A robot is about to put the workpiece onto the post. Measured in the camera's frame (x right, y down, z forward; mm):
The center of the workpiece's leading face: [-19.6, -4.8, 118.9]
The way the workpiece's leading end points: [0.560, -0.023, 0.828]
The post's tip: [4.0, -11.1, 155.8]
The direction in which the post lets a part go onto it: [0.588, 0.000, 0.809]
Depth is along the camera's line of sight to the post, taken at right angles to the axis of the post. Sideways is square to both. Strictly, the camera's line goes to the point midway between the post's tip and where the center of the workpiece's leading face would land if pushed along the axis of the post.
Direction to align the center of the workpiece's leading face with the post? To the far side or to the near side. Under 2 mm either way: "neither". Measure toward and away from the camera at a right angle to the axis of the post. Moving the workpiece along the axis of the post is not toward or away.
far side
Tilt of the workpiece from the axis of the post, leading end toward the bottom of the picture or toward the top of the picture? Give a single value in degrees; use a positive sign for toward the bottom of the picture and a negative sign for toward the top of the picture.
-1
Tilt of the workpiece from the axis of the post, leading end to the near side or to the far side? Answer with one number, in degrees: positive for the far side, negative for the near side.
2
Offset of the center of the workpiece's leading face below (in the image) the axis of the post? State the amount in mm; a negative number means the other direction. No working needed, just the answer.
6.1
